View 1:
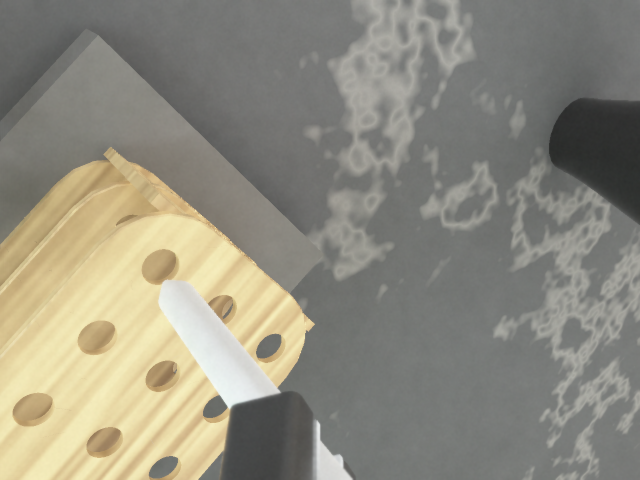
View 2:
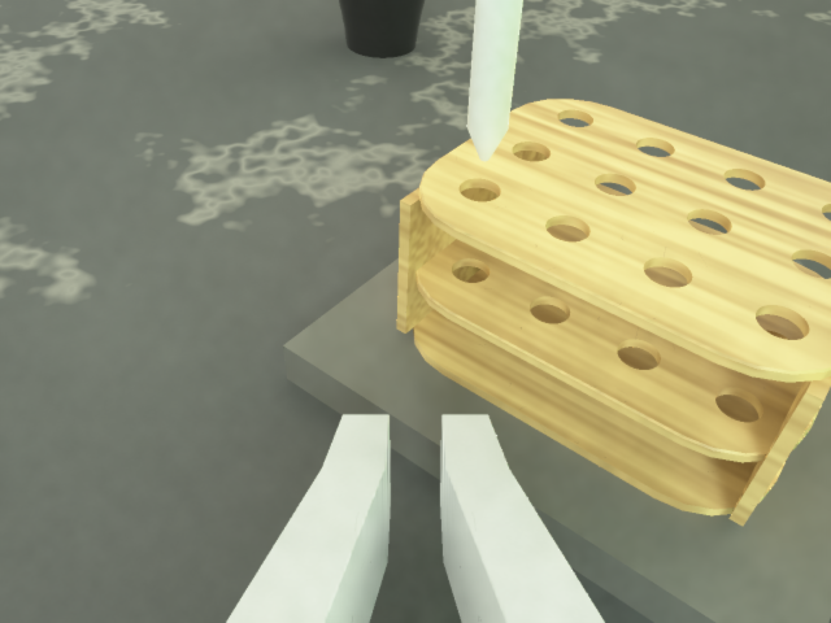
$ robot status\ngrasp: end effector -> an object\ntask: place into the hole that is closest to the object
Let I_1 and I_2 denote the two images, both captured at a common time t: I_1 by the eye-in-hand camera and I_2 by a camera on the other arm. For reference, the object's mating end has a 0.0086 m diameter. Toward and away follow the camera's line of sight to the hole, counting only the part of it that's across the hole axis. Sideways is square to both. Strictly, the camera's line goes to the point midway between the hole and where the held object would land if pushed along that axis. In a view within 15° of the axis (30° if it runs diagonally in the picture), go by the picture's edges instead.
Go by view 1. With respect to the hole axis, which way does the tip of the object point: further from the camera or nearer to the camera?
further
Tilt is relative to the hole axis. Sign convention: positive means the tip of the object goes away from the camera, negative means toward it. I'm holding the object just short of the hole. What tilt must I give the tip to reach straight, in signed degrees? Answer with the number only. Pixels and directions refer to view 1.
-2
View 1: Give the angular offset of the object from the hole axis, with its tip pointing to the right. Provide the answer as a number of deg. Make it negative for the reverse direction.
1
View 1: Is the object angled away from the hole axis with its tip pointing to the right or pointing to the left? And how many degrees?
right, 1 degree
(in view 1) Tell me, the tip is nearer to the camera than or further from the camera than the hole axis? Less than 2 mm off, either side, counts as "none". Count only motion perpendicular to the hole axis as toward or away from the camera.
none
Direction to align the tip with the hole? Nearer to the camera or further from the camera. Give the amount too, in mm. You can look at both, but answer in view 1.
further, 1.2 mm
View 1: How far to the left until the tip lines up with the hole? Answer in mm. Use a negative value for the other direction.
-1.4
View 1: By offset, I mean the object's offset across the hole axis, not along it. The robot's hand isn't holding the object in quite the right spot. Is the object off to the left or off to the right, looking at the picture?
It's off to the left.
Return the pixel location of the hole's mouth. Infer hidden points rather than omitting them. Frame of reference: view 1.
[160, 267]
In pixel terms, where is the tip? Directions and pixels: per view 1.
[166, 283]
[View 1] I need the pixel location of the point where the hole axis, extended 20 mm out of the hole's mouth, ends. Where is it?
[191, 304]
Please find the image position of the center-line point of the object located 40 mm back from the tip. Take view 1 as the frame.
[234, 373]
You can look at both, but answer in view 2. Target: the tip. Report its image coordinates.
[484, 158]
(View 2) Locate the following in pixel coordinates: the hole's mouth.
[479, 189]
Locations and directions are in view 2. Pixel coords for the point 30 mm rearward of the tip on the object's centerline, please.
[497, 21]
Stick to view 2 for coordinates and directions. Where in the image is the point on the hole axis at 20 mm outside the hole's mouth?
[489, 108]
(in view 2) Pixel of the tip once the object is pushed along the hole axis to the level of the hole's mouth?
[480, 194]
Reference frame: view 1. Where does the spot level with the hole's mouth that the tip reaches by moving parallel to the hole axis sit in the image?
[153, 267]
